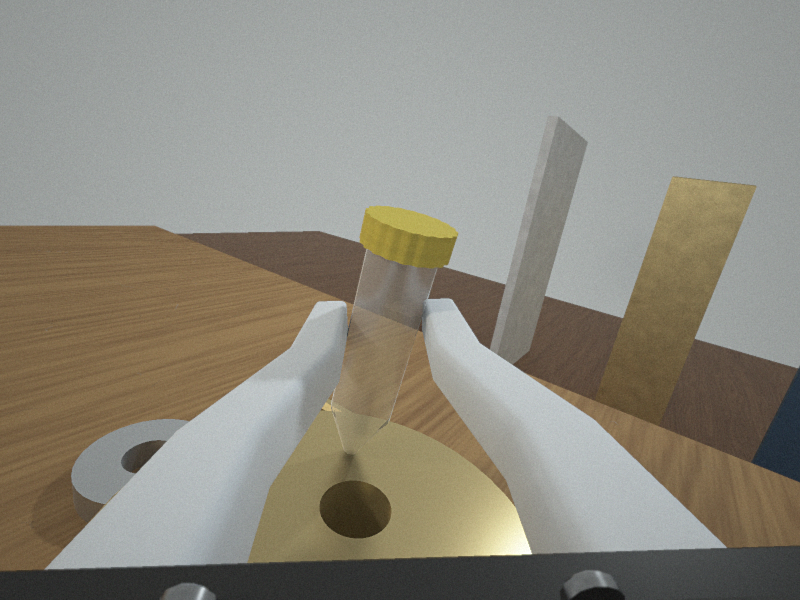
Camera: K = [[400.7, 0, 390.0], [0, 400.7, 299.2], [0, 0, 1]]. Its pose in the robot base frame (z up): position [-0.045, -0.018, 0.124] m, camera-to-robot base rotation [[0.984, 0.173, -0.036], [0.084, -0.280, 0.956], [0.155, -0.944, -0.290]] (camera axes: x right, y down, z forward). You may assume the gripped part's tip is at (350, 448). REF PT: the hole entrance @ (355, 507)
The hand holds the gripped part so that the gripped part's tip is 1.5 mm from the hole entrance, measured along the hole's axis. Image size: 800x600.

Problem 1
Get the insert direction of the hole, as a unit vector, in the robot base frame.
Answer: [0.00, 0.00, -1.00]

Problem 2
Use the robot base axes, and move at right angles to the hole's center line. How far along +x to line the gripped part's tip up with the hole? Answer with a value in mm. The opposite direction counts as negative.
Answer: 5.8

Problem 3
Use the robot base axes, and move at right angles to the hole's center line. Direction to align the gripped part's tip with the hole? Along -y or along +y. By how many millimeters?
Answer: -y, 22.0 mm

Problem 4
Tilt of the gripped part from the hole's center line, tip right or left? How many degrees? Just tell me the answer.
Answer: Left, 5 degrees

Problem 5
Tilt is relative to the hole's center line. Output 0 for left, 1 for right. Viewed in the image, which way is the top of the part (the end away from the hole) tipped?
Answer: 1

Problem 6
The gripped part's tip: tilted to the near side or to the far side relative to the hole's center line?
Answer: Far side

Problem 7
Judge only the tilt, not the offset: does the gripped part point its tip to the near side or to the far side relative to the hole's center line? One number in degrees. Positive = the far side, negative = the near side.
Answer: 8

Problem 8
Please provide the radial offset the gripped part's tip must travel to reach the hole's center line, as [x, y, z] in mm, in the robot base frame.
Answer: [5.8, -22.0, 0.0]

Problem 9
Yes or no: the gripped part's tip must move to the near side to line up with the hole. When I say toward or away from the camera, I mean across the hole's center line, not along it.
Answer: Yes

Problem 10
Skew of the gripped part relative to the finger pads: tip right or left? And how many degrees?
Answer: Left, 15 degrees

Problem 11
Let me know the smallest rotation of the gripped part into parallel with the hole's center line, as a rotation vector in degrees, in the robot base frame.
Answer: [-7, -6, 0]

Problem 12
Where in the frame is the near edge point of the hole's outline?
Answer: (351, 538)

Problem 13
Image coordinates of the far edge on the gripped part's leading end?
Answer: (351, 443)

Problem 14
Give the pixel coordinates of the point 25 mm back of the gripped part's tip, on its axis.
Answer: (366, 389)

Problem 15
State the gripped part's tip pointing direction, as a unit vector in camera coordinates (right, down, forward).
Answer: [-0.24, 0.88, 0.41]

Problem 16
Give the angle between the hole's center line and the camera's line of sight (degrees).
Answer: 45 degrees

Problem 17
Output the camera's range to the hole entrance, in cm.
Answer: 12.6 cm

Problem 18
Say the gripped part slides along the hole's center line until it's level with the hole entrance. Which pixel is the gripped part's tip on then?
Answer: (349, 452)

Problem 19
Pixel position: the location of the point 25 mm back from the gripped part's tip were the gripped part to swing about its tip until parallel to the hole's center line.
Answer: (360, 381)

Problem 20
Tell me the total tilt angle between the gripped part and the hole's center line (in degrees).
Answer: 9 degrees
